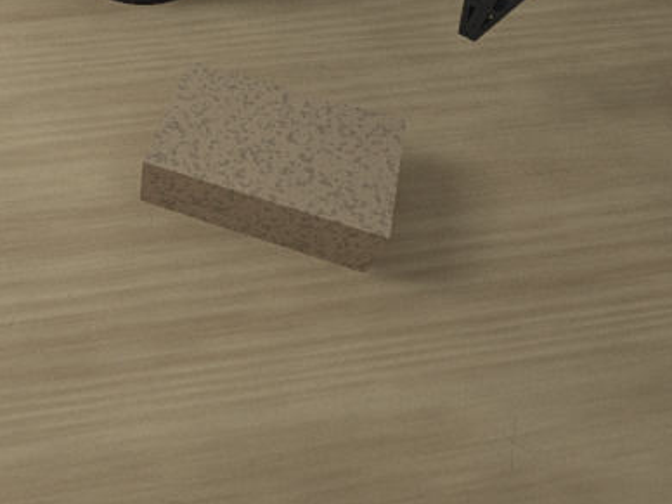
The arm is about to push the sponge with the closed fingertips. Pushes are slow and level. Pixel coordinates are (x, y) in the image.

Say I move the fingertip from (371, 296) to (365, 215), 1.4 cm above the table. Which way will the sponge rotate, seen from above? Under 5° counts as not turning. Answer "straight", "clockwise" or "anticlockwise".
anticlockwise
